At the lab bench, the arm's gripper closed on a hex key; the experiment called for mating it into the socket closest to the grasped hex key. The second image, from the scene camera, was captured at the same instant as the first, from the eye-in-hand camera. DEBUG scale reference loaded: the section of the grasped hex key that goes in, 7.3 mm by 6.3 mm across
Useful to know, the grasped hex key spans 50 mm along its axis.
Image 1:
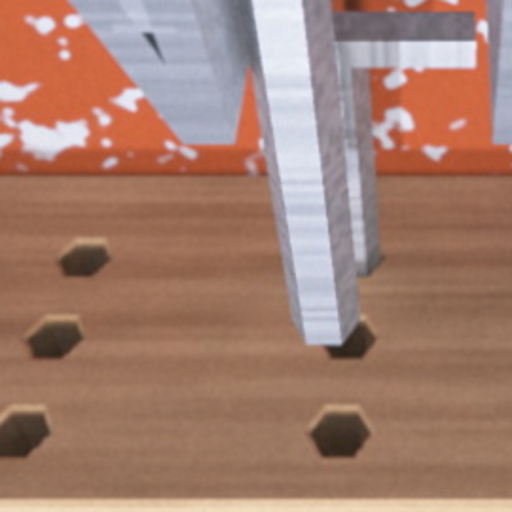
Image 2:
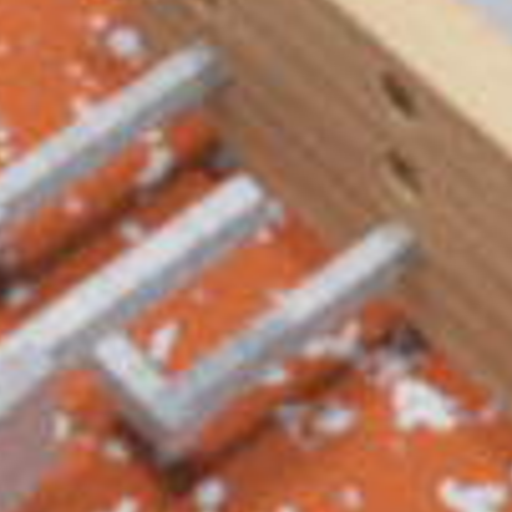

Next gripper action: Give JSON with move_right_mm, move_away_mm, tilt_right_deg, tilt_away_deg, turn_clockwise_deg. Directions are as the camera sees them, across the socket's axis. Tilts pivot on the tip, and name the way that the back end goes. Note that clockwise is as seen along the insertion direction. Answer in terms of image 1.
{"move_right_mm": -0.1, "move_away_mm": 0.0, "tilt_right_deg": 0, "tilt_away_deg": 0, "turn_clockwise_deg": 0}
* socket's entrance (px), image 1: (339, 431)
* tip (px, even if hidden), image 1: (326, 322)
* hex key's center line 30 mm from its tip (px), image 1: (298, 101)
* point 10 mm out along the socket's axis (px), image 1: (333, 382)
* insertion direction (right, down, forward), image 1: [0.00, 0.74, 0.67]
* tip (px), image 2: (257, 199)
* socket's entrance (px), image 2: (397, 101)
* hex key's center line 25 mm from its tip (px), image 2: (81, 323)
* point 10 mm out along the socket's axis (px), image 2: (331, 148)
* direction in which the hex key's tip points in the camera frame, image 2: [0.76, -0.57, 0.31]
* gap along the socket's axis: 20.9 mm
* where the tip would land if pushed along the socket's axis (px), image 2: (396, 101)
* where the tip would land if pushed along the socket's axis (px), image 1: (340, 431)
